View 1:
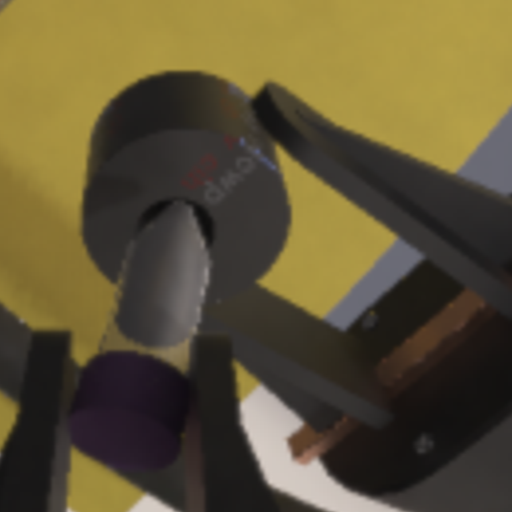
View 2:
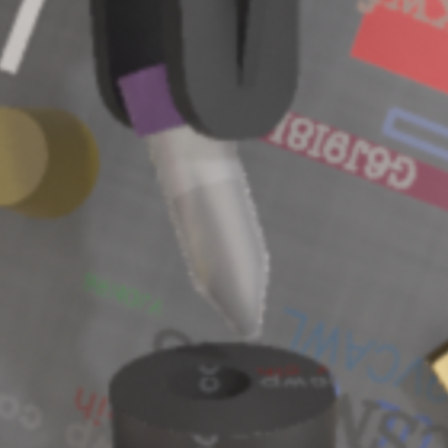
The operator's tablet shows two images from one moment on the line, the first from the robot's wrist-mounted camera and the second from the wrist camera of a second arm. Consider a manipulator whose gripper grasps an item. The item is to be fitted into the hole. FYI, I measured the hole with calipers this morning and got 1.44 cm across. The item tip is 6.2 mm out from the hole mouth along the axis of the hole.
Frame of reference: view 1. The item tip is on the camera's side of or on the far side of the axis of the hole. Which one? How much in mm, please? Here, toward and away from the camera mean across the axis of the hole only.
camera's side, 9 mm

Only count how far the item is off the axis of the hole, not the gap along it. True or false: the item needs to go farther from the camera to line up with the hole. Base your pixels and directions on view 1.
True

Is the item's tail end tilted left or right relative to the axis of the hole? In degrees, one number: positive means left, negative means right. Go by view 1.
12

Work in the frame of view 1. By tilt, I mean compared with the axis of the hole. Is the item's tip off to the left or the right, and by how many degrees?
The right, 12°

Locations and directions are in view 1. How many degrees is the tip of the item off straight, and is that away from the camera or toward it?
12°, toward the camera

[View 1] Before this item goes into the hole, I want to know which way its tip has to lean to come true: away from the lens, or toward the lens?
Away from the lens
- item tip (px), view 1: [181, 208]
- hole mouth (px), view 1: [175, 232]
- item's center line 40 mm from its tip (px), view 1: [132, 399]
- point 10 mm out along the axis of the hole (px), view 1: [177, 263]
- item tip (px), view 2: [250, 336]
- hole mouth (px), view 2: [208, 382]
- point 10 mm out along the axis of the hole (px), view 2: [208, 325]
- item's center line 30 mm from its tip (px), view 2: [198, 166]
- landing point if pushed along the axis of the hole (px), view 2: [250, 369]
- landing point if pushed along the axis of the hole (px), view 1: [180, 190]

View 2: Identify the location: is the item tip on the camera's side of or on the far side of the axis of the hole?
far side

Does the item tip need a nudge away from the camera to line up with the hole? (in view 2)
no
